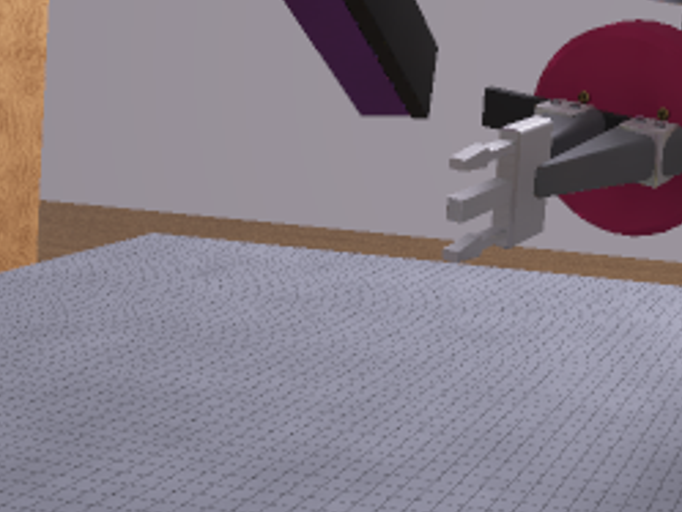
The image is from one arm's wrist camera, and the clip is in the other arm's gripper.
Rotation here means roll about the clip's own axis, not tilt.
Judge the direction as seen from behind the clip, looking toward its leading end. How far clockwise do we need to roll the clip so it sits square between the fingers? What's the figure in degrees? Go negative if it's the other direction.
0
